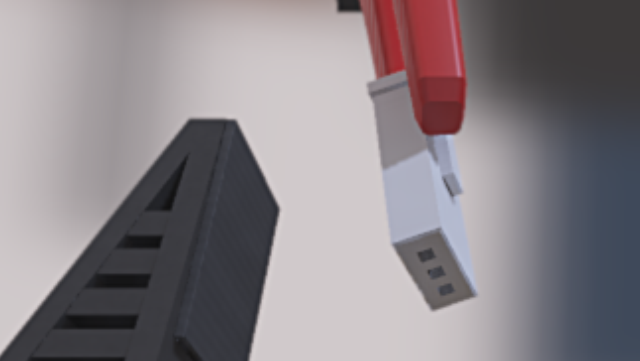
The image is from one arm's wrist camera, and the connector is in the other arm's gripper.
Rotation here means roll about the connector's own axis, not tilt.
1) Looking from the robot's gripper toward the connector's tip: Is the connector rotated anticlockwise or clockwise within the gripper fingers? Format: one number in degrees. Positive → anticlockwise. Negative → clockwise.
-23
